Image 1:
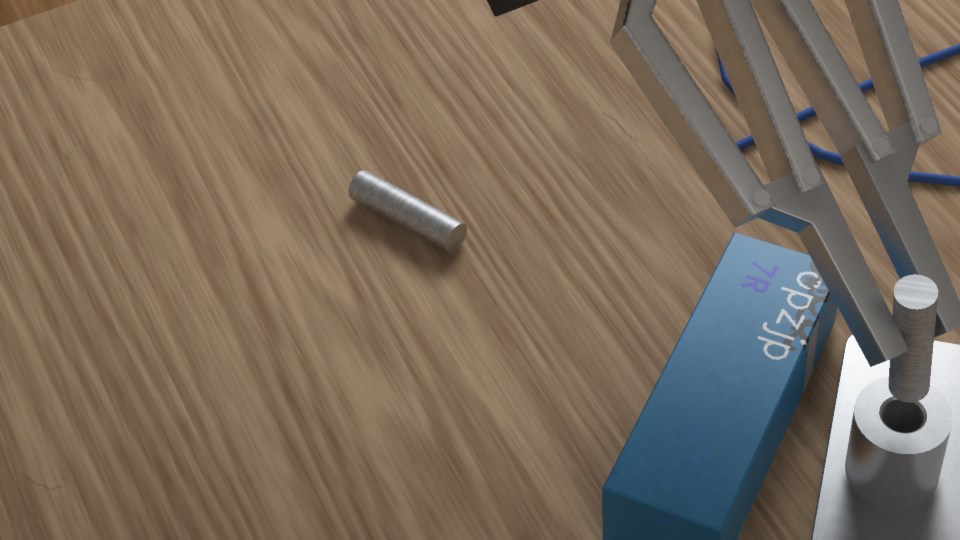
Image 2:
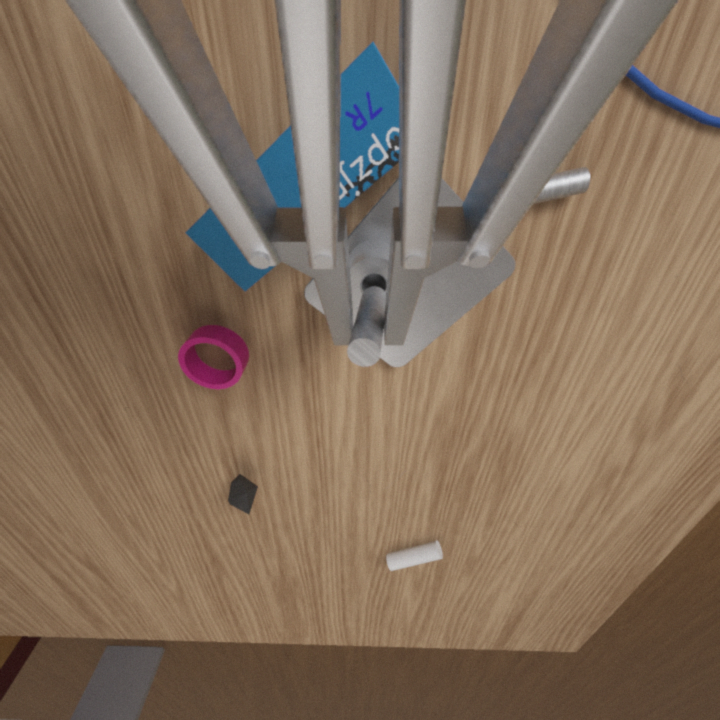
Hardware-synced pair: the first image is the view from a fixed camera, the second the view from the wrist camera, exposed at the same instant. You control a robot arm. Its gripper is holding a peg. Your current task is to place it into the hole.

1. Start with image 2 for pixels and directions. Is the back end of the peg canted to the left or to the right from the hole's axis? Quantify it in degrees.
Left, 5.4 degrees
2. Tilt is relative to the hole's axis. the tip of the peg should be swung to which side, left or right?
left
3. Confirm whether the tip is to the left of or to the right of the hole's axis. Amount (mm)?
0 mm
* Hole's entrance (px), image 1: [903, 414]
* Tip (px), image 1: [908, 385]
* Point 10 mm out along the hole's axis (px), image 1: [907, 392]
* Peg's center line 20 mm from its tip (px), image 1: [912, 342]
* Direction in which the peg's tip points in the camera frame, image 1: [0.14, 0.62, 0.78]
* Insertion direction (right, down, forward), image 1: [0.06, 0.65, 0.75]
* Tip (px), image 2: [374, 298]
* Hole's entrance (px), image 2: [374, 286]
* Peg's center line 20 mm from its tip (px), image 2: [370, 320]
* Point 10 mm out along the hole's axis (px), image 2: [374, 295]
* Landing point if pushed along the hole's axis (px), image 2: [374, 286]
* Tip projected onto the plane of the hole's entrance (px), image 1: [903, 414]
